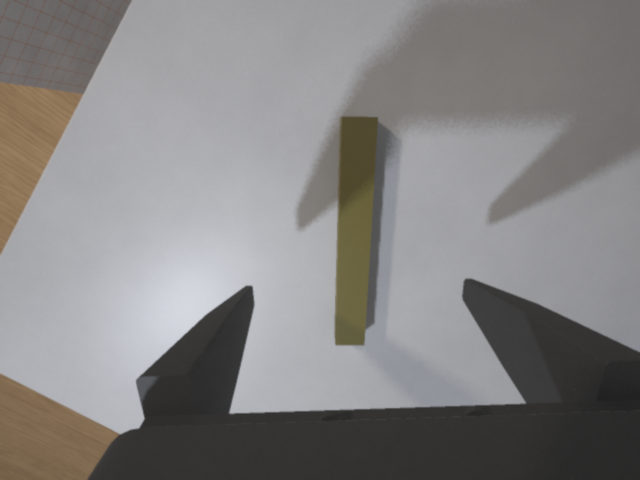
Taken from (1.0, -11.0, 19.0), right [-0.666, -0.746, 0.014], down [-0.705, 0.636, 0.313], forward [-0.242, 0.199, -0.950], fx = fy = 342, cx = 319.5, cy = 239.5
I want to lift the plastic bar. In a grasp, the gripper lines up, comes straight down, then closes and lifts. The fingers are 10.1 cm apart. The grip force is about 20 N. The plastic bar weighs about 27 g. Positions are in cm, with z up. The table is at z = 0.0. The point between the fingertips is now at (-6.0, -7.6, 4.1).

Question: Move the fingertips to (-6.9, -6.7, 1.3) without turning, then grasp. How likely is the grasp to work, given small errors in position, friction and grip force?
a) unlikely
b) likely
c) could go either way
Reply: c

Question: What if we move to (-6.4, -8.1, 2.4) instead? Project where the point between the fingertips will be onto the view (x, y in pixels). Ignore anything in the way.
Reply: (367, 276)

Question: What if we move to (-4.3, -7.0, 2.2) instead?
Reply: (326, 260)

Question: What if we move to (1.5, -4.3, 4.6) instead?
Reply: (193, 228)

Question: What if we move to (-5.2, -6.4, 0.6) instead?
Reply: (327, 267)

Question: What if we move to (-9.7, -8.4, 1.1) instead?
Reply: (403, 302)

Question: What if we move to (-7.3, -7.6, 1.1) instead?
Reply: (367, 283)
